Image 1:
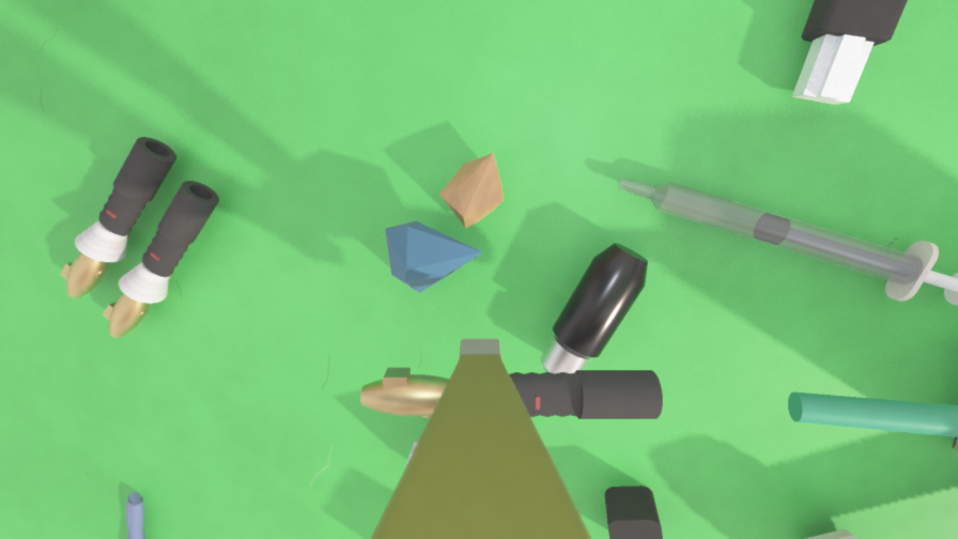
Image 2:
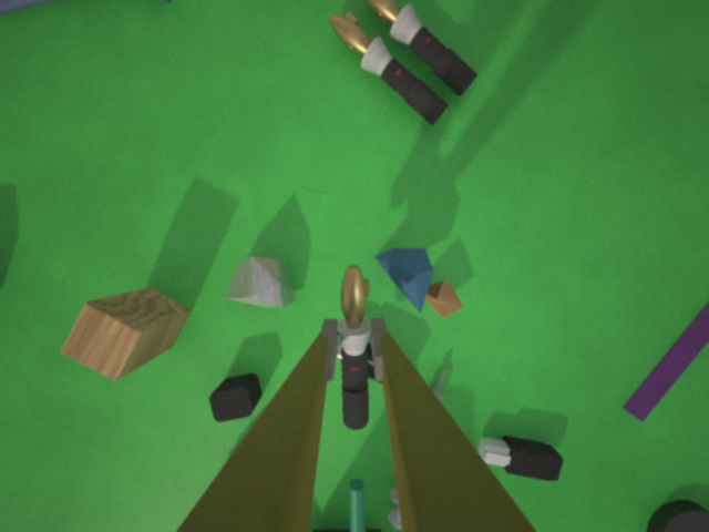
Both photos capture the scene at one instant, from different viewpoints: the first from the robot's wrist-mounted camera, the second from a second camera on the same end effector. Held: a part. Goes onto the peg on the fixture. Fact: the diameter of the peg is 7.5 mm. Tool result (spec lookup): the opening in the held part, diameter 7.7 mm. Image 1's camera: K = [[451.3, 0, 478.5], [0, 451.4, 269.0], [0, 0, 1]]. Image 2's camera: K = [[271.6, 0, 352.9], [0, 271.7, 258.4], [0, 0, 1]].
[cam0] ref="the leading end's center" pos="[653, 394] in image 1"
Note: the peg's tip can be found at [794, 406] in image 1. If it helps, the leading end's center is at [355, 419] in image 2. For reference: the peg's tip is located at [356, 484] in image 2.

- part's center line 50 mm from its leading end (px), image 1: [469, 394]
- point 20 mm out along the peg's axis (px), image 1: [711, 399]
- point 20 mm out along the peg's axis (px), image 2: [356, 446]
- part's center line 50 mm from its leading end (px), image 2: [354, 328]
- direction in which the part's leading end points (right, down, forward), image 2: [0.02, 0.97, 0.26]
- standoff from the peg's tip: 34.4 mm
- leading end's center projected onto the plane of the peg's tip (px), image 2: [356, 484]
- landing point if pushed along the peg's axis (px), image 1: [795, 406]
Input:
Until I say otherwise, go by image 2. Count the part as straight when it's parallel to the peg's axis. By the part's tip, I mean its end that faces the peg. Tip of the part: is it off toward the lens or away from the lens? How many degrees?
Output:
Away from the lens, 11°
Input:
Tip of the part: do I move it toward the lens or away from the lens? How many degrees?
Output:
Toward the lens, 11°
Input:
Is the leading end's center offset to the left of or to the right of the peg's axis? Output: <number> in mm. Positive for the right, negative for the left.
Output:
+0.1
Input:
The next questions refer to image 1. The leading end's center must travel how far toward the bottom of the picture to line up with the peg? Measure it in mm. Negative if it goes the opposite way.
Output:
0.0
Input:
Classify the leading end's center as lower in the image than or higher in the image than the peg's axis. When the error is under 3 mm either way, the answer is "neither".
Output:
neither
